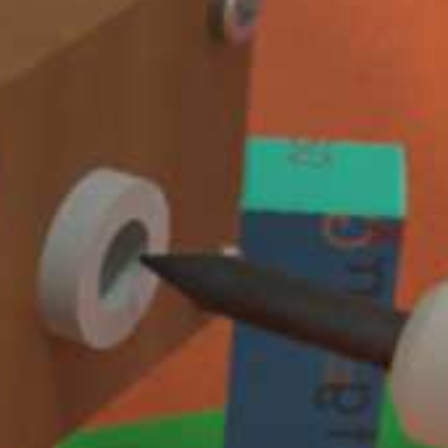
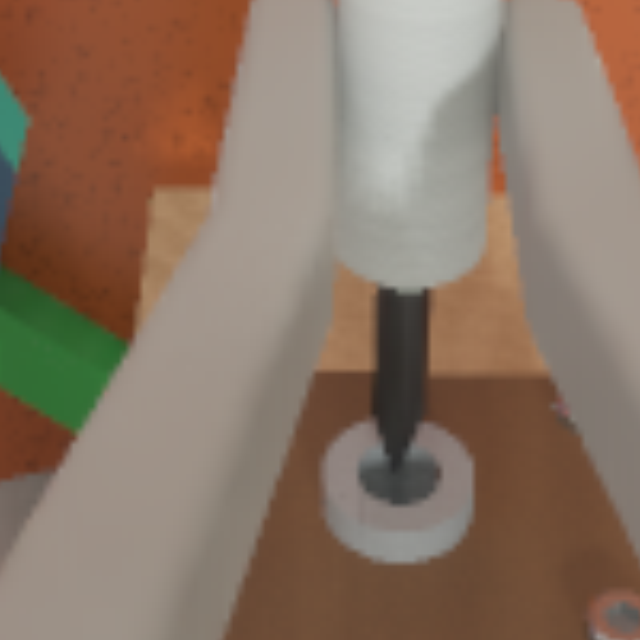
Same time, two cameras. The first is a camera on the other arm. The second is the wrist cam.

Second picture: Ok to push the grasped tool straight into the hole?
Yes. It's lined up and straight, so slide it straight in.
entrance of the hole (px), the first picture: [124, 265]
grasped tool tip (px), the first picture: [140, 258]
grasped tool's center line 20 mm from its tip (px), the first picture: [361, 329]
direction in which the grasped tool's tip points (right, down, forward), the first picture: [-0.82, -0.36, 0.44]
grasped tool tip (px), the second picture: [395, 469]
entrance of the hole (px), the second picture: [398, 472]
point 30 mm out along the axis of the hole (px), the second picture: [412, 211]
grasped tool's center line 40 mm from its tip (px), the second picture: [413, 109]
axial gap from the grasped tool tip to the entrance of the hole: 1.2 mm
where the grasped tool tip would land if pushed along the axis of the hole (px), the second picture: [394, 479]
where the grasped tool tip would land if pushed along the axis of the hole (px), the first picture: [127, 254]

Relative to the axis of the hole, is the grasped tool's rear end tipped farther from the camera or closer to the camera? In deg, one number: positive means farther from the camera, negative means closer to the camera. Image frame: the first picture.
0
